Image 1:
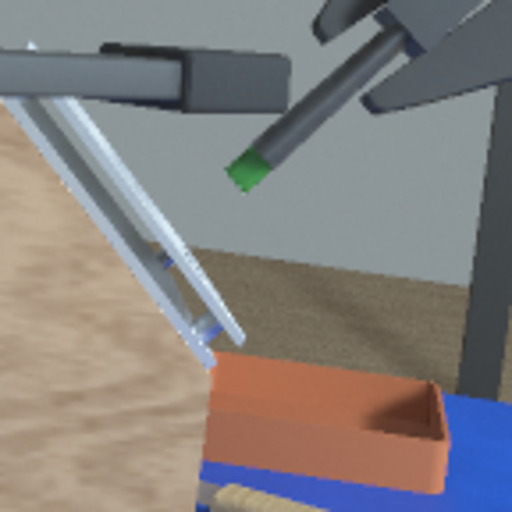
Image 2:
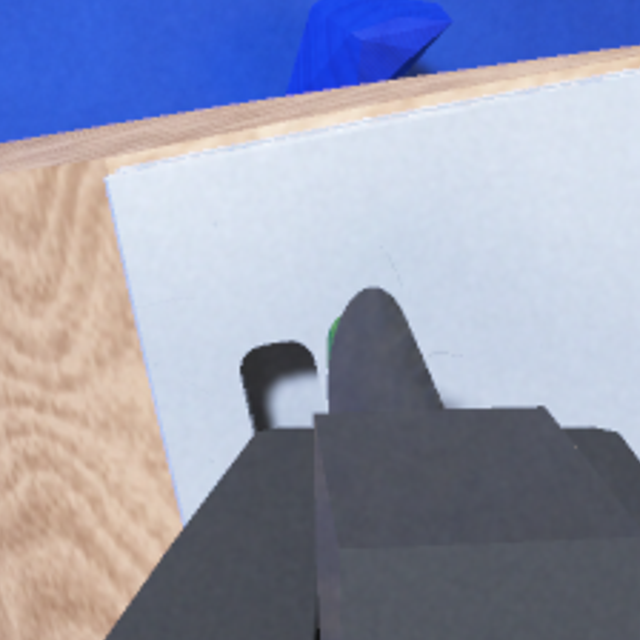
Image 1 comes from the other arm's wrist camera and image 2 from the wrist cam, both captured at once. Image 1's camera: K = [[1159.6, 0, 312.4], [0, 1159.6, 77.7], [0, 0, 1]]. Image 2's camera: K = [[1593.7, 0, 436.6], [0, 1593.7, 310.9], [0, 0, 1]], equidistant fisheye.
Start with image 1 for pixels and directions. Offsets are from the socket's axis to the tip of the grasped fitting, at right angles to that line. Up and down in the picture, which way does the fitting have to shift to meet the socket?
Down
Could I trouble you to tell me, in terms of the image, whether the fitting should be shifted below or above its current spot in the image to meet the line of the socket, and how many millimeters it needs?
Below, 8.3 mm
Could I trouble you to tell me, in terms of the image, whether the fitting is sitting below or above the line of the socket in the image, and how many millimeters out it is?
Above, 8.3 mm
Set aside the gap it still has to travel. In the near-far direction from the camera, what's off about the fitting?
It's too near the camera.
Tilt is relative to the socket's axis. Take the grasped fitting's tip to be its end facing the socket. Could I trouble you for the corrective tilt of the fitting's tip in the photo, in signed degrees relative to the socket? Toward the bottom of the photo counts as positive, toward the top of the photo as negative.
-5.0°
